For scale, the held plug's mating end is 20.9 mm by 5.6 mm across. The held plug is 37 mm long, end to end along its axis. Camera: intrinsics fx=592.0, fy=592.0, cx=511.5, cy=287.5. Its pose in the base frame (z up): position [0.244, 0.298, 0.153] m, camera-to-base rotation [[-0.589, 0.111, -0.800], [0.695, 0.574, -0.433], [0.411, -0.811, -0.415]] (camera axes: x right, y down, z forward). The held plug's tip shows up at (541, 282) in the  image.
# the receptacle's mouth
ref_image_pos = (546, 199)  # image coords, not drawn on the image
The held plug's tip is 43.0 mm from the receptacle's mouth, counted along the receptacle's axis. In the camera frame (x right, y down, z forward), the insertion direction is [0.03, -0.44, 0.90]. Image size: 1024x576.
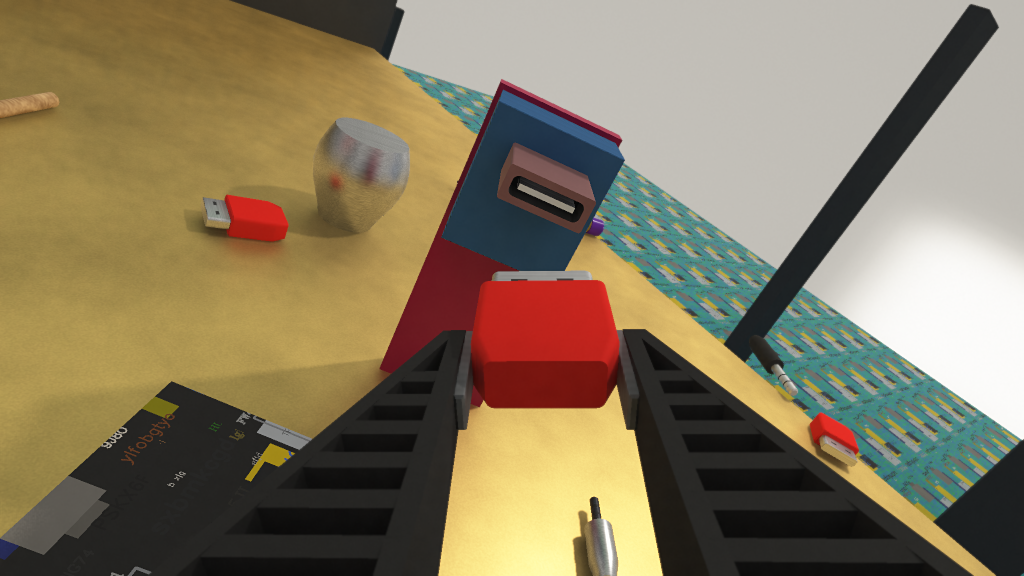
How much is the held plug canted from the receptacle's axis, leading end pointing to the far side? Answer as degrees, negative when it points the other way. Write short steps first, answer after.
If it were straight, the held plug would be seen about 26° from end-on
It's seen about 26° from end-on
Its rear end leans 26 - 26 = 0°
So: 0
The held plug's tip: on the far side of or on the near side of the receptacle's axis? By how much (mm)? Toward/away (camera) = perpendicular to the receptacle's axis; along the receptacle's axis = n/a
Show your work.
Leading end at (541, 282), receptacle at (546, 199)
Gap along the axis ≈ 43.0 mm
Pushed straight in, it lands at (539, 214)
Its miss has a component of 14.7 px to the far side
Scale that way ≈ 3.49 px/mm
Offset = 14.7 / 3.49 = 4.2 mm
So: far side, 4.2 mm
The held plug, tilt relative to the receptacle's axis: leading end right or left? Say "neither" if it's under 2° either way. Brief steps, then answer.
Leading end at (541, 282)
30 mm back along its center line: (544, 361)
If it were straight, that would be at (544, 361)
The difference has a component of 0.0 px left
At about 6.07 px/mm, that's 0.0 / 6.07 = 0.0 mm
Its rear end leans asin(0.0 / 30) = 0° that way
So: neither
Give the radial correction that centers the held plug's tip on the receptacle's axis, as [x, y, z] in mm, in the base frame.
[0.1, -0.1, 4.7]
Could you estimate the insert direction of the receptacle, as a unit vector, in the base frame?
[-0.78, -0.62, 0.00]
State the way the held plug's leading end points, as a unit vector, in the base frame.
[-0.78, -0.62, 0.00]
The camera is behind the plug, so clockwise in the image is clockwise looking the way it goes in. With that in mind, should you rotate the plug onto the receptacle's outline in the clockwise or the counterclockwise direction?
Rotate it in the clockwise direction.
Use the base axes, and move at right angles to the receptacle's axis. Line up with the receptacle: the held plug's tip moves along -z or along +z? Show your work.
Move right ≈ 2.1 mm, along [-0.55, 0.69, 0.48]
Move to the far side ≈ -4.2 mm, along [-0.30, 0.37, -0.88]
z: 2.1 × 0.48 + -4.2 × -0.88 = 4.7 mm
So: +z
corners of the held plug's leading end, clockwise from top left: (491, 271), (592, 270), (591, 294), (492, 295)
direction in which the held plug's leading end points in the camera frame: [0.03, -0.44, 0.90]
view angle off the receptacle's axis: 18°
